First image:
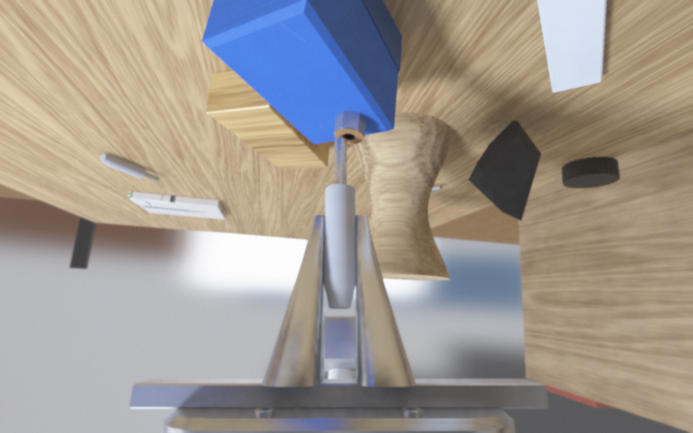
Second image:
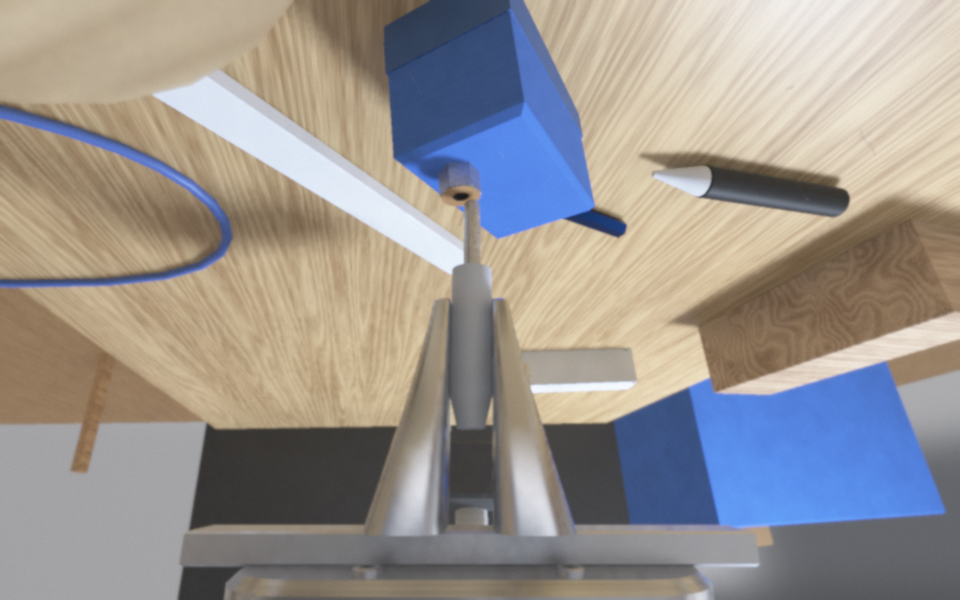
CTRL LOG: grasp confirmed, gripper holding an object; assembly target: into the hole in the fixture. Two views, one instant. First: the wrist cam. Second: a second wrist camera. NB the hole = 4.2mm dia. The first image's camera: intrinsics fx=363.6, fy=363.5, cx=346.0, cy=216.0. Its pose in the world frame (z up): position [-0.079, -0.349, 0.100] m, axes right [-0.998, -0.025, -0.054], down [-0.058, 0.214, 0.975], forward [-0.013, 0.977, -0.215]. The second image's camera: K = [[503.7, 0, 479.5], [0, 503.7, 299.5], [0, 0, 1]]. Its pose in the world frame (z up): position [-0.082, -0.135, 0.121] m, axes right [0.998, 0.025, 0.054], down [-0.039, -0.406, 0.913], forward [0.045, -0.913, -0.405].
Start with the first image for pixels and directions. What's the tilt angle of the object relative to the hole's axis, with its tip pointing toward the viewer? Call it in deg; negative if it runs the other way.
0
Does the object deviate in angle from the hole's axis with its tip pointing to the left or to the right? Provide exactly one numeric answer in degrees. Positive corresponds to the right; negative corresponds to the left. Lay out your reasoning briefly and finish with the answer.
Tip at (340, 139)
50 mm back along its center line: (339, 293)
If it were straight, that would be at (321, 292)
The difference has a component of 18.6 px to the right
At about 3.5 px/mm, that's 18.6 / 3.5 = 5.3 mm
Its back end leans asin(5.3 / 50) = 6° that way, so its tip points to the left
Answer: -6
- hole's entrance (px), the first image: (349, 136)
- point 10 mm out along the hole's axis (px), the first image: (345, 163)
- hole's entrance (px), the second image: (461, 196)
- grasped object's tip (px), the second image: (472, 202)
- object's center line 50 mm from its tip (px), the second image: (471, 409)
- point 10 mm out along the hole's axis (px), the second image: (464, 233)
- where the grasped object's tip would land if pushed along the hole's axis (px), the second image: (471, 196)
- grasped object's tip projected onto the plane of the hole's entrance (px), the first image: (341, 134)
